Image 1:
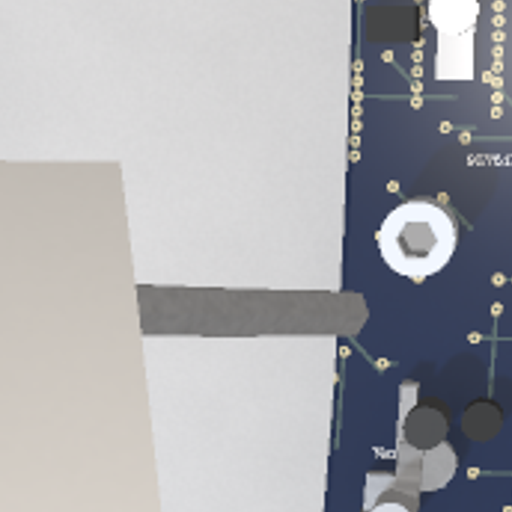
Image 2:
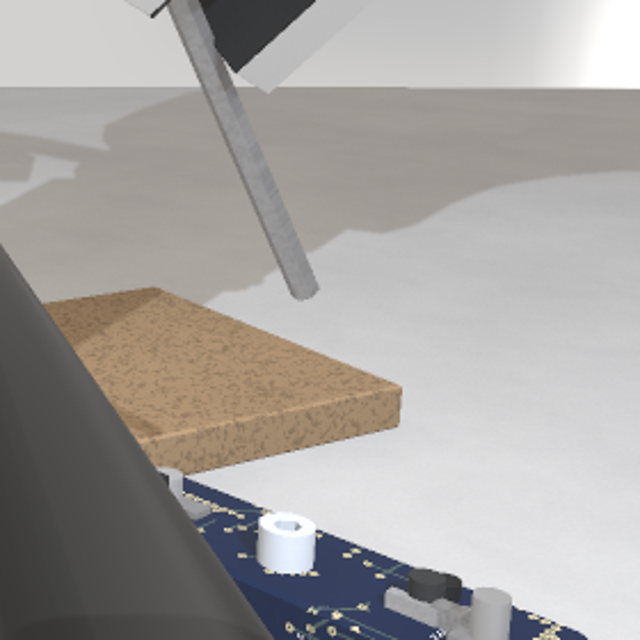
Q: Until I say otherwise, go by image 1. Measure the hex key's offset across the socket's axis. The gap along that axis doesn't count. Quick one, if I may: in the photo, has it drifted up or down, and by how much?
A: Down, 2 mm
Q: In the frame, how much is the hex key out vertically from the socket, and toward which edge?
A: 2 mm, toward the bottom edge
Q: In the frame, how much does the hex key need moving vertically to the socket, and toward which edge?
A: 2 mm, toward the top edge
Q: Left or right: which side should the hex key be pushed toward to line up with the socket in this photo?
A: right
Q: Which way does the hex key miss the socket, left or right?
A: left
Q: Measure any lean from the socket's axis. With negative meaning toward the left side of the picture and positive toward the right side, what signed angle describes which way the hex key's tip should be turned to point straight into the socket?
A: -29°
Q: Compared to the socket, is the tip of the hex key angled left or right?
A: Right.
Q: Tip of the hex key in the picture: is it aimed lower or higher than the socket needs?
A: lower
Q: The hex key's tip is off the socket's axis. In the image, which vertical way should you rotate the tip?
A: Up
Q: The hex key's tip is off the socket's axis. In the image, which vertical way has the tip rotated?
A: Down
